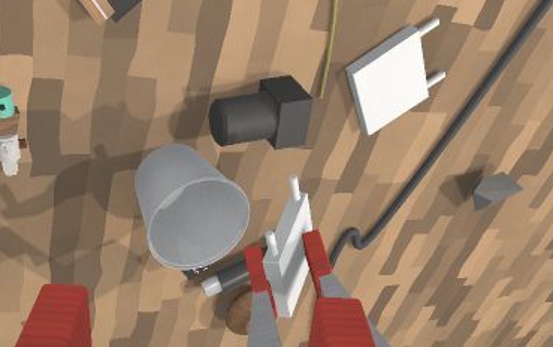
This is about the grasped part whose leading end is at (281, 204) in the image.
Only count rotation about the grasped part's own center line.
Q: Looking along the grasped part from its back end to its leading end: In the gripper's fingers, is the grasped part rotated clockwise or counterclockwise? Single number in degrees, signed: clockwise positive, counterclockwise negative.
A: -28

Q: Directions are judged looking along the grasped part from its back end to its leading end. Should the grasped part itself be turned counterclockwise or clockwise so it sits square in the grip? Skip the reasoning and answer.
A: Clockwise

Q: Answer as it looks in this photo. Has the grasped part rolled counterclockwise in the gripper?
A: No
